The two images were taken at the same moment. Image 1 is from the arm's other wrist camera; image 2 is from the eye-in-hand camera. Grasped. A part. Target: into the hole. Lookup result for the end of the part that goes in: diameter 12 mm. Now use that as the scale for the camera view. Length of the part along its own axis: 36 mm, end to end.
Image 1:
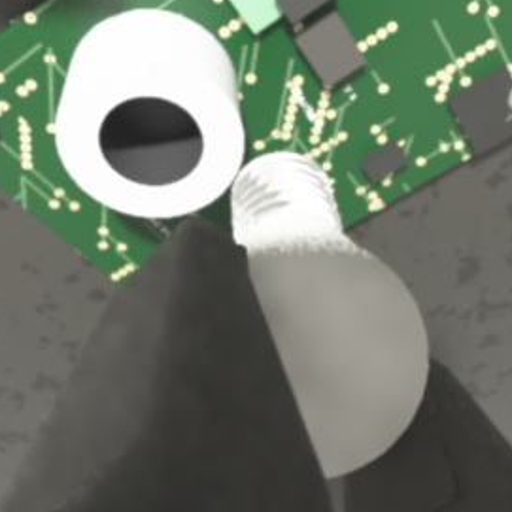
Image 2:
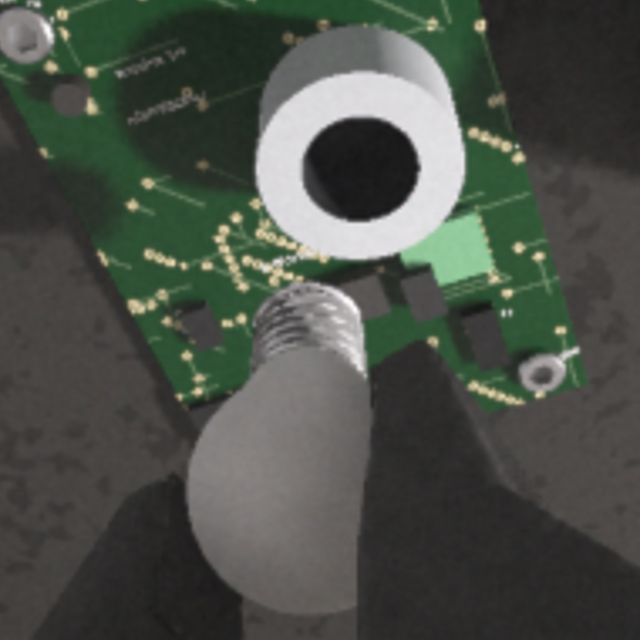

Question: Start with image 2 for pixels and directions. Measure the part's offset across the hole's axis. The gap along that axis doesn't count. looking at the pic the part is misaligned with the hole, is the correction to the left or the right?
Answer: to the right

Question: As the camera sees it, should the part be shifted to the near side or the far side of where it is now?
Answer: the near side

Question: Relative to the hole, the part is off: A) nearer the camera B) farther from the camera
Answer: B
